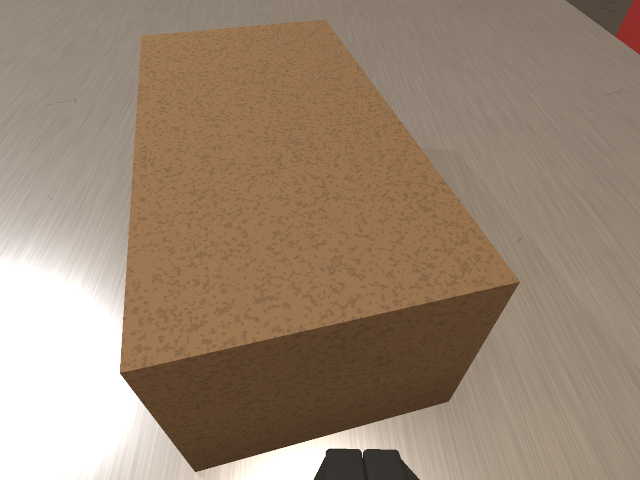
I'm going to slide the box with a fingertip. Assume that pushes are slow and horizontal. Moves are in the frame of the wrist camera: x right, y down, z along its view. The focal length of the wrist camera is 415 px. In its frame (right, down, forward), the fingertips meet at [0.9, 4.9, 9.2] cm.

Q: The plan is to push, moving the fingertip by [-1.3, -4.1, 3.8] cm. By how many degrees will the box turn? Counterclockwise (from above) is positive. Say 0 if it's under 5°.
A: 0

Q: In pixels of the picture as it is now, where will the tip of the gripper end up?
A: [309, 268]

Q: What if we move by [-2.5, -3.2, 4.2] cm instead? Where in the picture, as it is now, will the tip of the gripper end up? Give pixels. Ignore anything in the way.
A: [269, 294]

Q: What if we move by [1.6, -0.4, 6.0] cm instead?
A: [390, 363]

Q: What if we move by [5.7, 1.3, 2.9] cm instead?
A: [550, 454]

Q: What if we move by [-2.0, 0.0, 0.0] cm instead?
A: [273, 463]
